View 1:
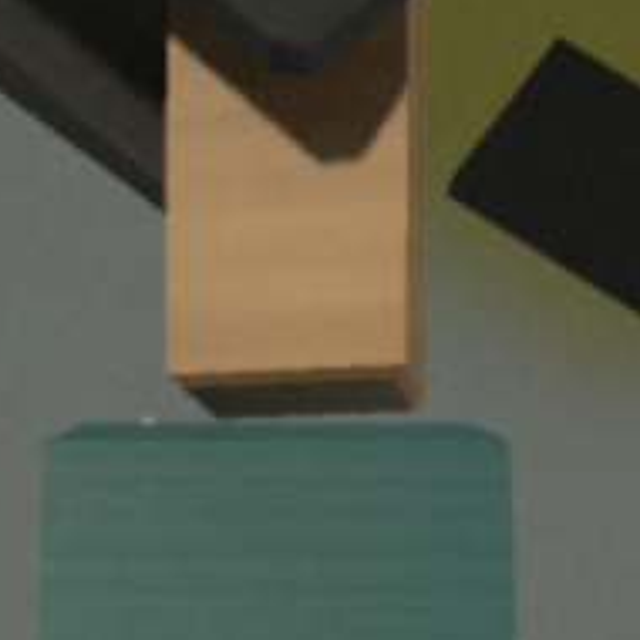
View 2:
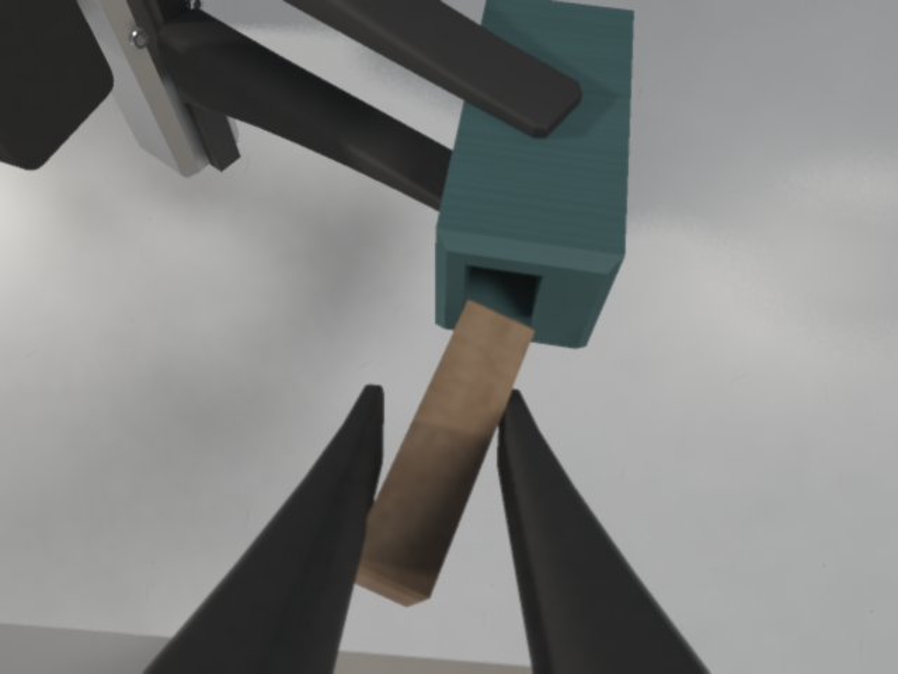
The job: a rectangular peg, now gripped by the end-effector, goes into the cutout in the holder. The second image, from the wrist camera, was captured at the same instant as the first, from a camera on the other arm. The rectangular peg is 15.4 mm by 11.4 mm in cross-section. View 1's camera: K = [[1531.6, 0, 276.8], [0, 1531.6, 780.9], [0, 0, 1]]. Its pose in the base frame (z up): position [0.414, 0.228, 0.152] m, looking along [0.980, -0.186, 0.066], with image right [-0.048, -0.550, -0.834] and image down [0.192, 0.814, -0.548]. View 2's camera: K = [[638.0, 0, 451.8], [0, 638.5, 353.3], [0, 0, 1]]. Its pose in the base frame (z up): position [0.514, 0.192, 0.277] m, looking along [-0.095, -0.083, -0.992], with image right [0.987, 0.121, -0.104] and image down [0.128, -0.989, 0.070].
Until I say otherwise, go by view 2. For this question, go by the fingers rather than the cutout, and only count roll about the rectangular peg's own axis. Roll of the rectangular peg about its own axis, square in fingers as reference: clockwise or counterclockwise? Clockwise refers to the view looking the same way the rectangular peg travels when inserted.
Clockwise
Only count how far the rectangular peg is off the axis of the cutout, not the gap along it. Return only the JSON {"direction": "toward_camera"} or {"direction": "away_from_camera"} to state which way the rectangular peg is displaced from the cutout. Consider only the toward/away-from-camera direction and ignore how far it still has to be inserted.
{"direction": "away_from_camera"}
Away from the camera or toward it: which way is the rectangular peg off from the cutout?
away
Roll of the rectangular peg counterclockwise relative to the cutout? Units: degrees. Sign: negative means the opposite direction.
-10.9
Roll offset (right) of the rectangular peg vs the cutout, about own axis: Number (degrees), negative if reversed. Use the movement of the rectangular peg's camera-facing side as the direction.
10.9
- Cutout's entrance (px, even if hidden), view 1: (267,480)
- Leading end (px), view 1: (300,400)
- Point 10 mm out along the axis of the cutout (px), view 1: (268,341)
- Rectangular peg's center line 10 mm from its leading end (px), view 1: (301,249)
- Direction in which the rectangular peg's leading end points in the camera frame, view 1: [0.00, 1.00, 0.03]
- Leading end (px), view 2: (490,333)
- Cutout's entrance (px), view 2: (500,299)
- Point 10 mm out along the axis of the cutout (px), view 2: (492,351)
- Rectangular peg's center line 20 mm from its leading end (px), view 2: (445,438)
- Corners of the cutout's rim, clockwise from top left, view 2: (465,264), (544,276), (530,330), (461,320)
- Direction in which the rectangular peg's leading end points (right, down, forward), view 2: [0.37, -0.81, 0.45]
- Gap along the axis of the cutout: 0.0054 m
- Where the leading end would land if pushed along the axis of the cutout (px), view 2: (494,306)
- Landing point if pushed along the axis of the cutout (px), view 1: (300,476)
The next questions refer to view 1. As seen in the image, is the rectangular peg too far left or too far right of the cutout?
Too far right
